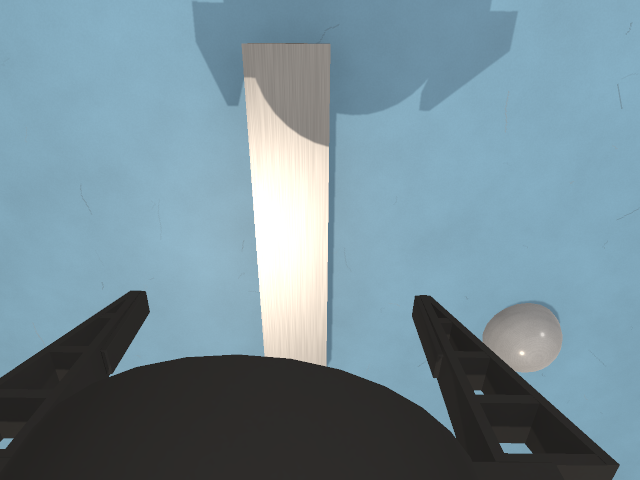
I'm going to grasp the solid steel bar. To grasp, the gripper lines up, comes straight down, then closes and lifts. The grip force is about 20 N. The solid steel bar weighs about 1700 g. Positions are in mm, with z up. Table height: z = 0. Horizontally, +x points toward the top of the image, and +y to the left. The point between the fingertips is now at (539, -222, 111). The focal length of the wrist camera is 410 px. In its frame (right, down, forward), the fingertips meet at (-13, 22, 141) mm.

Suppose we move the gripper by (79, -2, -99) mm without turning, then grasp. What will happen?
It swings in the fingers, since they grip too far from its center of mass.

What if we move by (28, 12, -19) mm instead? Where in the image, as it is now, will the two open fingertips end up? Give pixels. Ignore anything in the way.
(119, 206) and (376, 211)

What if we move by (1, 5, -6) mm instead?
(139, 289) and (395, 293)

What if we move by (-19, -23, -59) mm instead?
(246, 263) and (430, 267)

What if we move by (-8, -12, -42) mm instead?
(213, 261) and (418, 265)
